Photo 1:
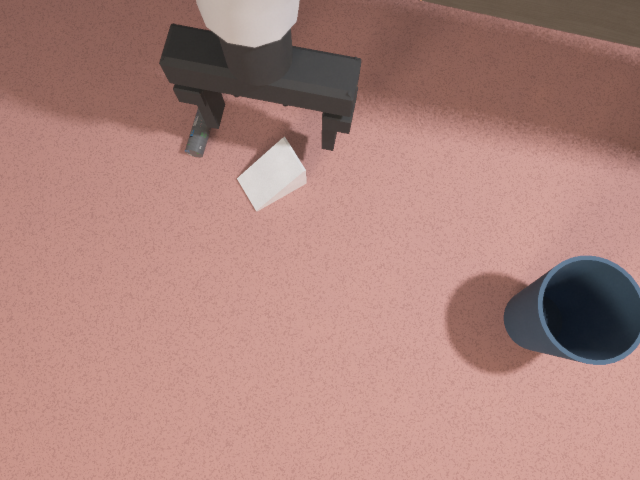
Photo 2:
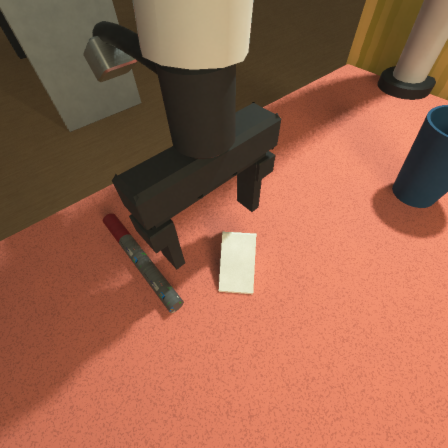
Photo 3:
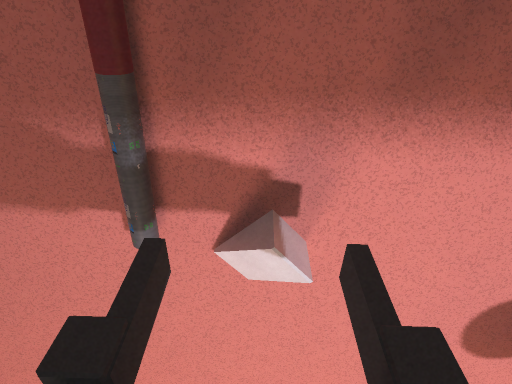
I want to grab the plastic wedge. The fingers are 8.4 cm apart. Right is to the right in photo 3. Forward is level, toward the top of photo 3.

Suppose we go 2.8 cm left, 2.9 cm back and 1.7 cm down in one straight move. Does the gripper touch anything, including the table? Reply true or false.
true
